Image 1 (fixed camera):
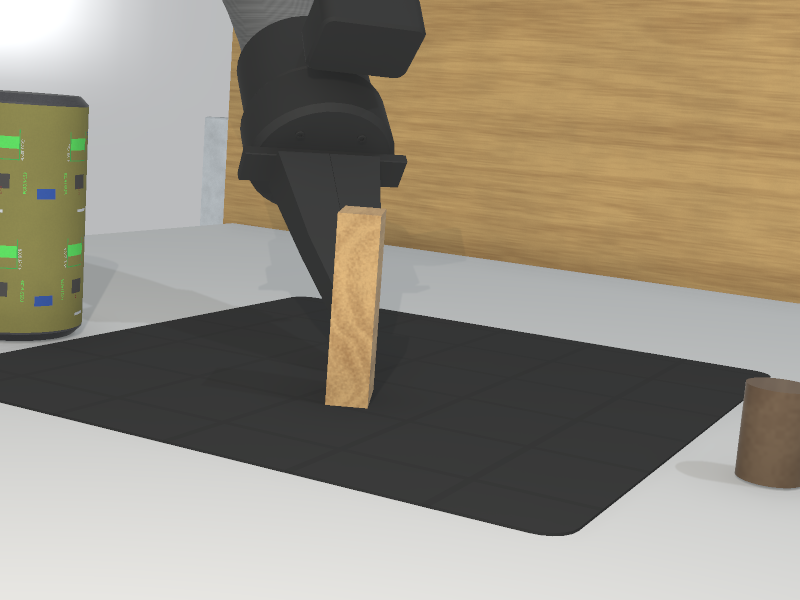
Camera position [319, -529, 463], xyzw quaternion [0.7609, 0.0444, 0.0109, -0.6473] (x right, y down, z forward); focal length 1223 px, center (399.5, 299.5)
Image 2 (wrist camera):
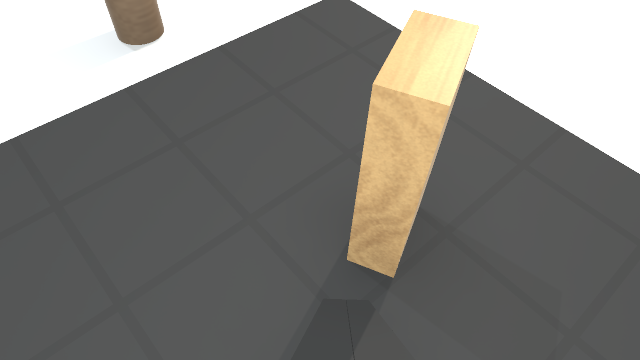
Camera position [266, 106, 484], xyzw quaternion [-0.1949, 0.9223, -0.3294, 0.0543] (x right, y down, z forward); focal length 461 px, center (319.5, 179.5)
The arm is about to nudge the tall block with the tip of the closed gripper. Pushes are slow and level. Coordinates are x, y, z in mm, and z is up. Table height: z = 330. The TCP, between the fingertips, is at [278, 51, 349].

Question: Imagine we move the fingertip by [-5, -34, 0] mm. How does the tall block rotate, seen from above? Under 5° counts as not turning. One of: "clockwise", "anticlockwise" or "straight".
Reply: anticlockwise

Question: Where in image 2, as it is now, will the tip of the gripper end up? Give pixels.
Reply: [393, 236]

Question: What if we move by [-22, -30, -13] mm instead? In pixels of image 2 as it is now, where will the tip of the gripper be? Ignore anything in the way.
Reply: [431, 284]

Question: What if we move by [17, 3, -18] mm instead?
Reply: [291, 327]
